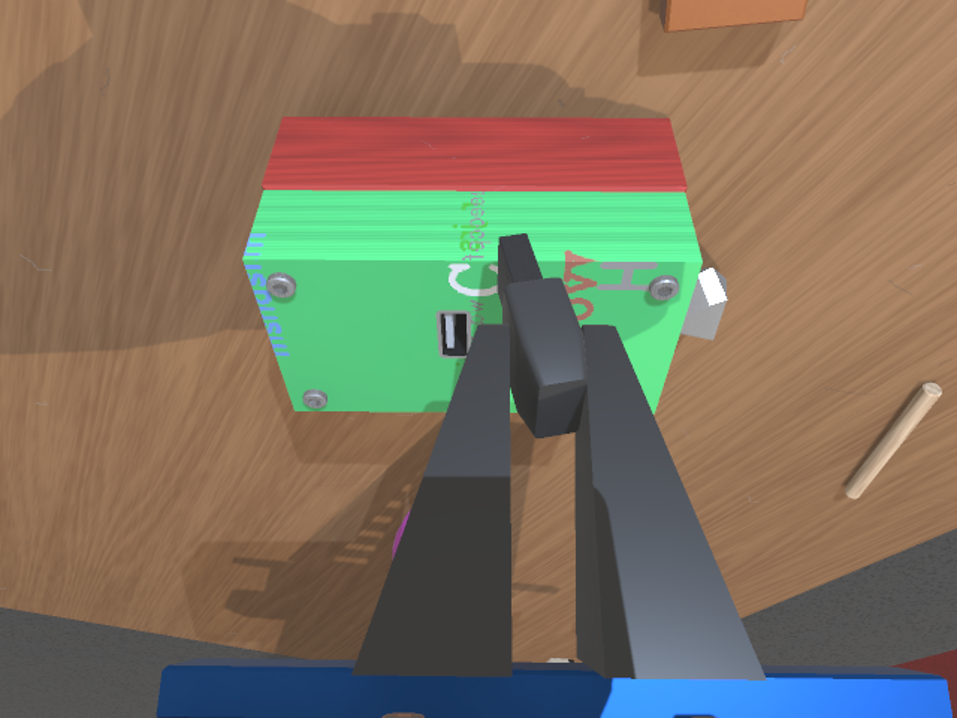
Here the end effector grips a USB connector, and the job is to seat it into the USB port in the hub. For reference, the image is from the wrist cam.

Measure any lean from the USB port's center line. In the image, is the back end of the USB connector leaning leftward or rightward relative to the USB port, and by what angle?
Rightward, 12°
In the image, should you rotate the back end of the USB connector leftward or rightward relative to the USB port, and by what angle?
Leftward, 12°
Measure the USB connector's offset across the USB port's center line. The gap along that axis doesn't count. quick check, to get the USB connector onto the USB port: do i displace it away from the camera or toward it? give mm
away from the camera, 23.6 mm
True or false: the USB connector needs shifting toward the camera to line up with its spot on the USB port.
False
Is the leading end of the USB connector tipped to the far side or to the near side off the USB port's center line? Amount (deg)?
0°
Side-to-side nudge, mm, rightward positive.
-9.6 mm
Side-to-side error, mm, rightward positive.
9.6 mm
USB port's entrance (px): [454, 335]
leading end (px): [511, 262]
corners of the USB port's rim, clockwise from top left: [440, 312], [466, 313], [467, 355], [442, 355]
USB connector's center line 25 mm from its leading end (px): [552, 385]
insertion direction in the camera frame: [0.01, -0.78, 0.63]
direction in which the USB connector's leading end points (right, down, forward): [-0.20, -0.76, 0.62]
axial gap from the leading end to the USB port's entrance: 4.9 mm
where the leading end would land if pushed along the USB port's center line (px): [510, 241]
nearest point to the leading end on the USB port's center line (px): [453, 355]
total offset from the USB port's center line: 25.5 mm
